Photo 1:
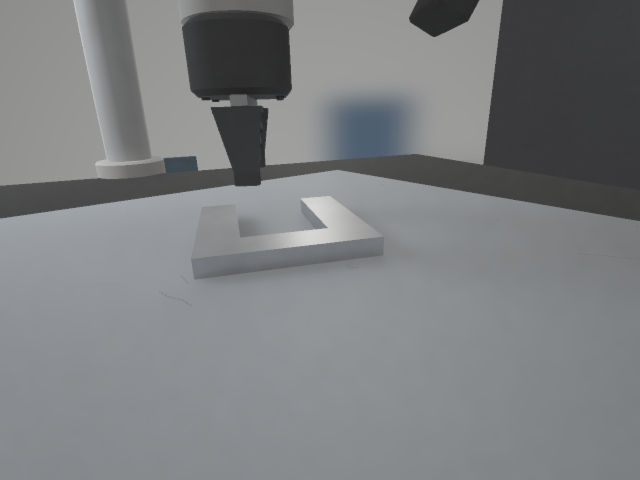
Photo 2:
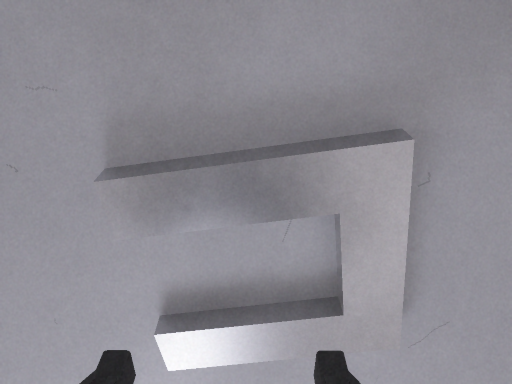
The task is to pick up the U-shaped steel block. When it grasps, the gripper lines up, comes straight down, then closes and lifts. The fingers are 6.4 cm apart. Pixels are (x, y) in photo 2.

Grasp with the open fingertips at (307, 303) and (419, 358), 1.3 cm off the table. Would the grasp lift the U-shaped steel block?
No.
